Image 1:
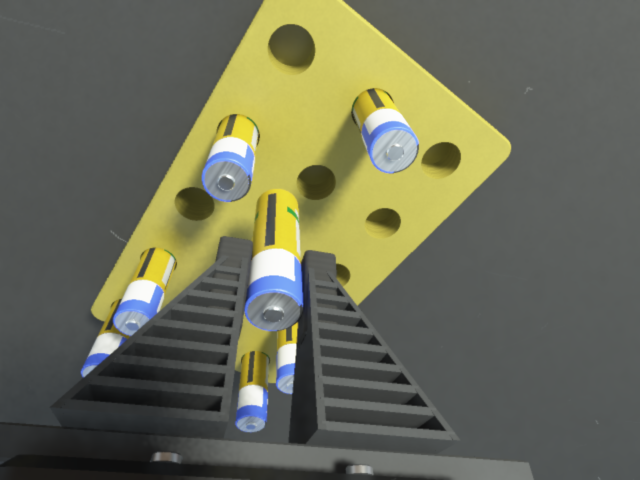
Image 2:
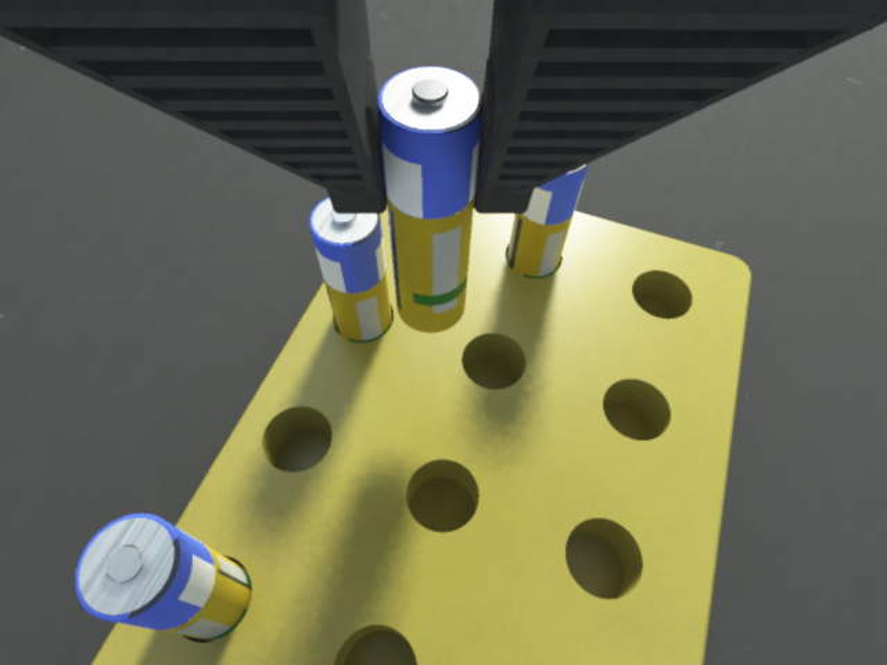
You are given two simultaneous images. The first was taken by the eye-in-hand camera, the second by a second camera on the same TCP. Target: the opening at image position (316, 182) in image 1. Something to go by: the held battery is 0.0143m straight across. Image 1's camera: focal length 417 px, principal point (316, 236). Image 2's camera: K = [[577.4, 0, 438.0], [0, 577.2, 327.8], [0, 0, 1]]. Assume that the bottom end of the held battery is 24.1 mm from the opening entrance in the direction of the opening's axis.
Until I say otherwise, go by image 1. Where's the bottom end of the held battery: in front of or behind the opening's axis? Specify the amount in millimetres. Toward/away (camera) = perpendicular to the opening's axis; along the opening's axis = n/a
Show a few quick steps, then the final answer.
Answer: Image 1: tip at (277, 206), opening at (316, 182)
Image 2: tip at (430, 304), opening at (493, 360)
Let g be the gap along the axis, d the offset away from image 1's camera, and s the offset to the right in image 1
s ≈ -14.7 mm
In image 1 it looks 6.3 mm out along the axis: 0.47 g + 0.88 d + 0.08 s = 6.3
In image 2 it looks 8.9 mm out along the axis: 0.48 g - 0.77 d + 0.41 s = 8.9
Solving: g = 24.1 mm, d = -4.4 mm
Final answer: in front, 4.4 mm

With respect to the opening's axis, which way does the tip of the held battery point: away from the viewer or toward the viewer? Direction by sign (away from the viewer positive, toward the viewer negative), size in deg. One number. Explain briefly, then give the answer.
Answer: Tip at (277, 206)
50 mm back along its center line: (273, 312)
If it were straight, that would be at (273, 312)
The difference has a component of 0.0 px toward the viewer
At about 2.96 px/mm, that's 0.0 / 2.96 = 0.0 mm
Its rear end leans asin(0.0 / 50) = 0° that way
Final answer: 0

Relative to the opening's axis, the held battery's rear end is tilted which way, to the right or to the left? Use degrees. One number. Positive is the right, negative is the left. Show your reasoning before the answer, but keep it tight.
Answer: Tip at (277, 206)
50 mm back along its center line: (273, 312)
If it were straight, that would be at (273, 312)
The difference has a component of 0.0 px to the right
At about 4.12 px/mm, that's 0.0 / 4.12 = 0.0 mm
Its rear end leans asin(0.0 / 50) = 0° that way
Final answer: 0

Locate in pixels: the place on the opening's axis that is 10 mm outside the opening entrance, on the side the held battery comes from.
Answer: (317, 195)

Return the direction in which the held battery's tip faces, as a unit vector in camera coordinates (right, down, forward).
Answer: [-0.06, -0.57, 0.82]

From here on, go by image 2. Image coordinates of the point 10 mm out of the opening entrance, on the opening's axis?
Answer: (497, 339)

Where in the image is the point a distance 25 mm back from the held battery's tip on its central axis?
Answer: (430, 223)

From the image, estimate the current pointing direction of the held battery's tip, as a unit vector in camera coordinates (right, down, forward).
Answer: [-0.01, 0.52, 0.85]

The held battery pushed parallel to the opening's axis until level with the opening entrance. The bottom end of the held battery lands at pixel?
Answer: (431, 360)

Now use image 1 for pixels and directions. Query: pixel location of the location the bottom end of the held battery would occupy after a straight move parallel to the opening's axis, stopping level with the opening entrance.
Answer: (278, 174)
